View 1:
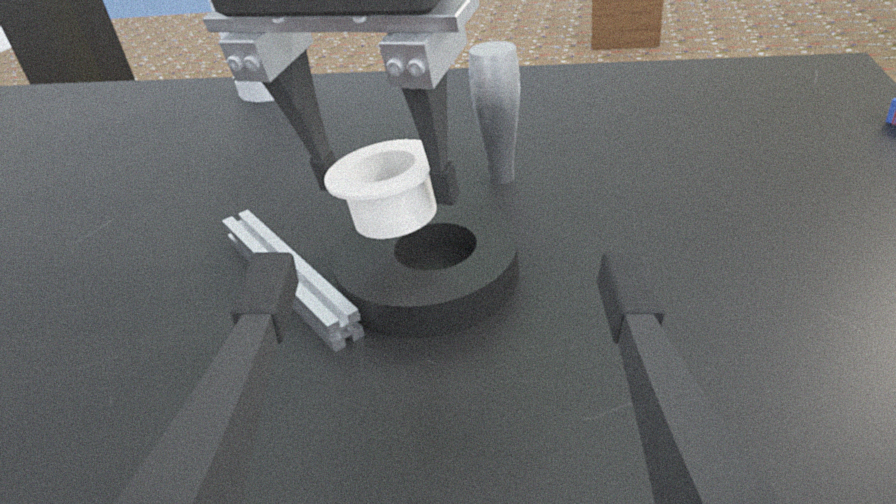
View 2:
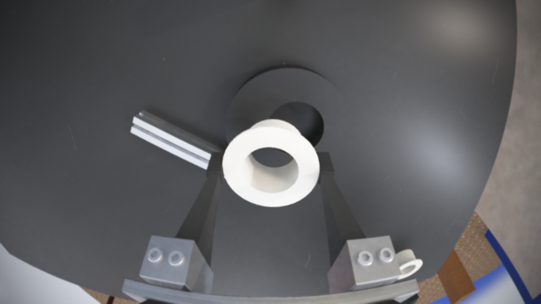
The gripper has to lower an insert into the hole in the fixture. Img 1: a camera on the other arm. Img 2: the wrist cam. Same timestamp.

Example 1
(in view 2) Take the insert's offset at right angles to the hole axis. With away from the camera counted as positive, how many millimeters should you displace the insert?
-2.4 mm
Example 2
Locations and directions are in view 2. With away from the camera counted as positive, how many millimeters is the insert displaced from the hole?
2.4 mm
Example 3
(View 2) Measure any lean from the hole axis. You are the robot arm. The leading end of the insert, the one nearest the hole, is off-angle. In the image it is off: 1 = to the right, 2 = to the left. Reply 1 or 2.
1
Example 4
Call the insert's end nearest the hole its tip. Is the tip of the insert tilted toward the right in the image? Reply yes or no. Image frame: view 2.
yes
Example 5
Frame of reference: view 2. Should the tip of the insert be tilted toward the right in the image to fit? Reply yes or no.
no
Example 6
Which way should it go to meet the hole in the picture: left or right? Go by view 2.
Right
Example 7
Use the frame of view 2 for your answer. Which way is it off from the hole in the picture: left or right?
Left
